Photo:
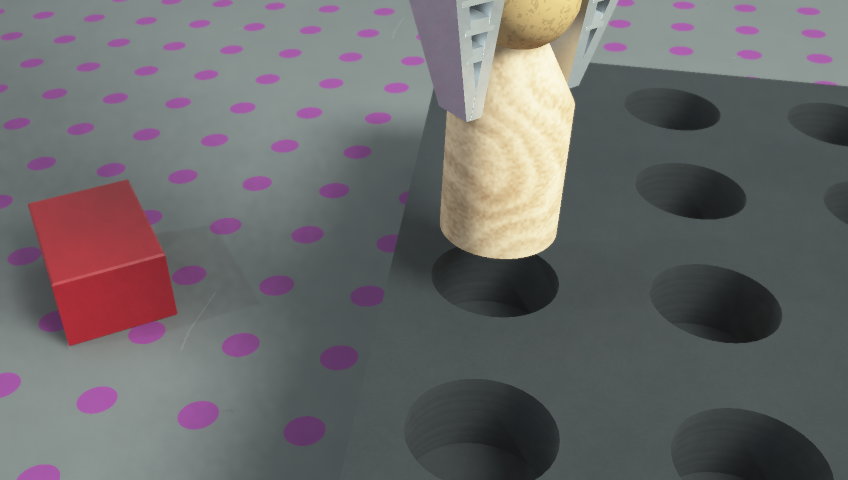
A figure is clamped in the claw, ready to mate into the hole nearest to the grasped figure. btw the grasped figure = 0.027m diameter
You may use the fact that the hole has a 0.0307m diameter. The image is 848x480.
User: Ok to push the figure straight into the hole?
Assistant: Yes. It's lined up and straight, so guide it straight in.

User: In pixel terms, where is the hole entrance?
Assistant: (495, 277)

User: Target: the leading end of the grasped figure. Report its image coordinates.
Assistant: (497, 226)

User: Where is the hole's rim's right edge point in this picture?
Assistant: (558, 285)

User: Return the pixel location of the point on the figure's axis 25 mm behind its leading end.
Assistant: (507, 131)

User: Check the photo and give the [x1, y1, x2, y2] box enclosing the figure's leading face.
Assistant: [441, 197, 553, 259]

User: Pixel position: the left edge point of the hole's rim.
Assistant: (431, 270)

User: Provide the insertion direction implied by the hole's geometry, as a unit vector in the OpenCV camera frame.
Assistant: [-0.05, 0.83, 0.55]

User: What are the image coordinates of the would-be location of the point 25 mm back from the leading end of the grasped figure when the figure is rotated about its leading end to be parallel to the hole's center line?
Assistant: (508, 130)

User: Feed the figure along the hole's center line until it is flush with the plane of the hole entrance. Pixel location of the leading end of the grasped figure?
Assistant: (492, 279)
